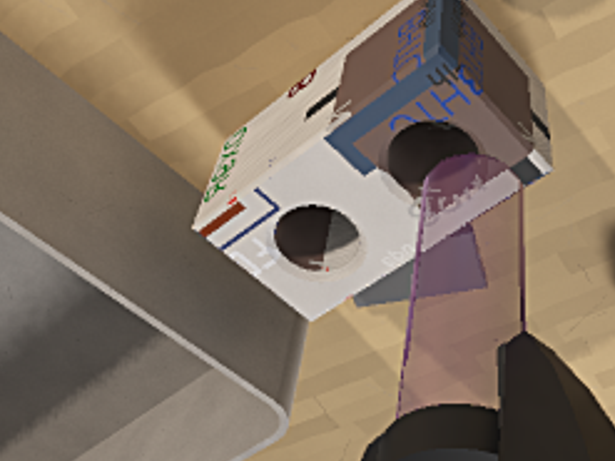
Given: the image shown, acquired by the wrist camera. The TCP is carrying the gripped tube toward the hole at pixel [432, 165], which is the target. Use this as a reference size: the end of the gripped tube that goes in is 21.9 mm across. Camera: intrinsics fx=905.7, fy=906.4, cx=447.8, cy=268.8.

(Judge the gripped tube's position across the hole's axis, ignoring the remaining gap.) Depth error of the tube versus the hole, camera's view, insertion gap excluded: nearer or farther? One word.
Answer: nearer

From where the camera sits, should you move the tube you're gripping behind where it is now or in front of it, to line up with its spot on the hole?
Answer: Behind

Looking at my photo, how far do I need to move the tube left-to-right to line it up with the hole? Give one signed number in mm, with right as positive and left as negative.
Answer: -9.5 mm

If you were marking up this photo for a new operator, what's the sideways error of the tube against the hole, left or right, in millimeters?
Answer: Right, 9.5 mm

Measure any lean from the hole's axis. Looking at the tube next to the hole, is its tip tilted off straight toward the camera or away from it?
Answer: Its tip is tilted off toward the camera.

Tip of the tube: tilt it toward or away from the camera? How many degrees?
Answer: Away, 2°
